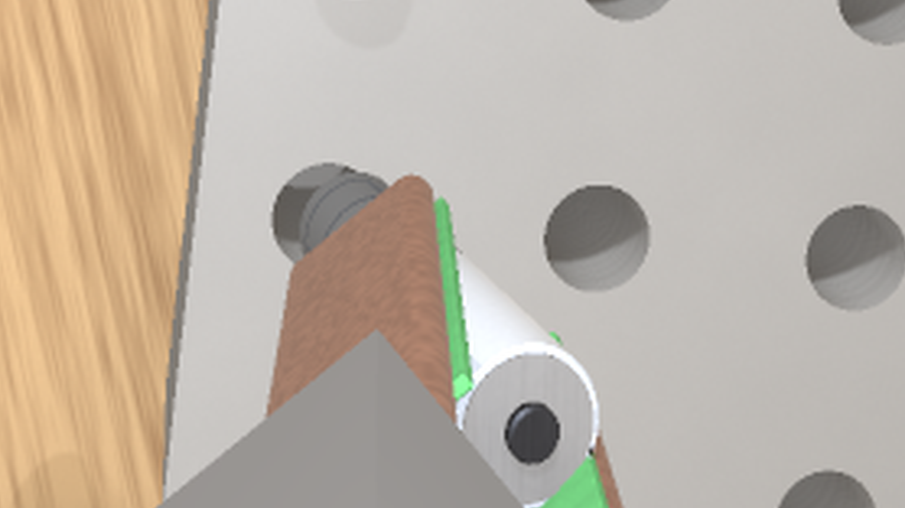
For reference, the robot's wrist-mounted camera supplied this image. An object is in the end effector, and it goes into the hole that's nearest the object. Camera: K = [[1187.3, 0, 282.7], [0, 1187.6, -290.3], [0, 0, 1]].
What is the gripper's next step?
Swing the object's rear end 11° left, pivoting on its tip. Shift the object 2.9 mm left and 7.7 mm away from the camera. Then guide it straight in.

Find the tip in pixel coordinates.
(351, 227)

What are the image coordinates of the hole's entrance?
(326, 218)

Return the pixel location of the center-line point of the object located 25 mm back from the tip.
(423, 309)

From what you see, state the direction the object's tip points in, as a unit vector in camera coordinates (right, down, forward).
[-0.26, 0.06, 0.96]

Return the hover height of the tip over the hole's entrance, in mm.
21.2

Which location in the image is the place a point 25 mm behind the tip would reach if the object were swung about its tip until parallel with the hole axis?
(383, 332)

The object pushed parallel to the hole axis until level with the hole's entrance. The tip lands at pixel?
(331, 162)

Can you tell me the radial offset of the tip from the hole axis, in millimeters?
8.2

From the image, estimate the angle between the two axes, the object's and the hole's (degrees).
11
